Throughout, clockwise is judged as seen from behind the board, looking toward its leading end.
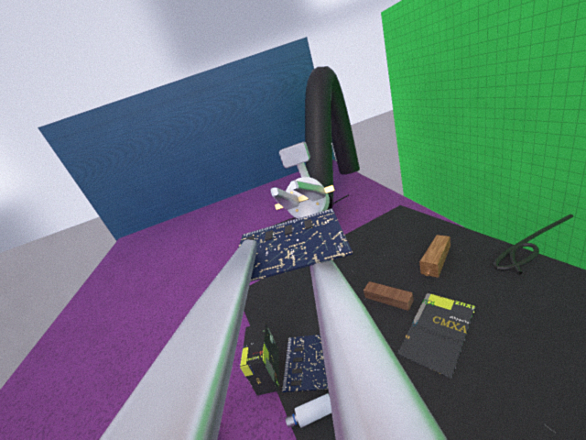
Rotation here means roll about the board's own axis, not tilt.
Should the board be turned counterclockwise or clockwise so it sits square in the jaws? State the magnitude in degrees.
19° clockwise
